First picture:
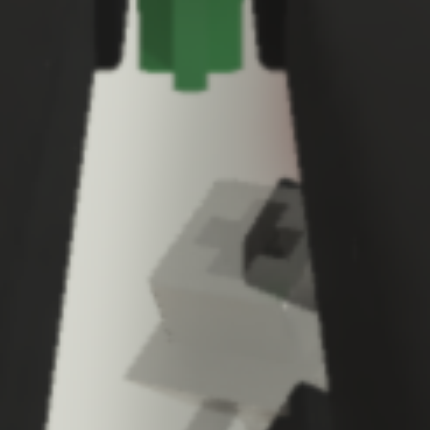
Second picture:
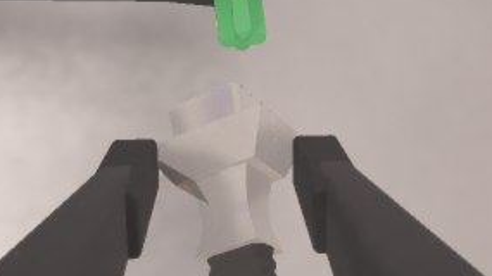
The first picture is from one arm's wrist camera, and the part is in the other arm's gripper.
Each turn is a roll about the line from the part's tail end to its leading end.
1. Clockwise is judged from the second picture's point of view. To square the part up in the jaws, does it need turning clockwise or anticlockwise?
Clockwise
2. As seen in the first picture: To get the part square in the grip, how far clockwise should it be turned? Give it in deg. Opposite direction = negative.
-30
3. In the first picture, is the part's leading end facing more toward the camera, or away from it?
Toward
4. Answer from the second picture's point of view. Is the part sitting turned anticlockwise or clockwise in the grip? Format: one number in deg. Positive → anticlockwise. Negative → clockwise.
30
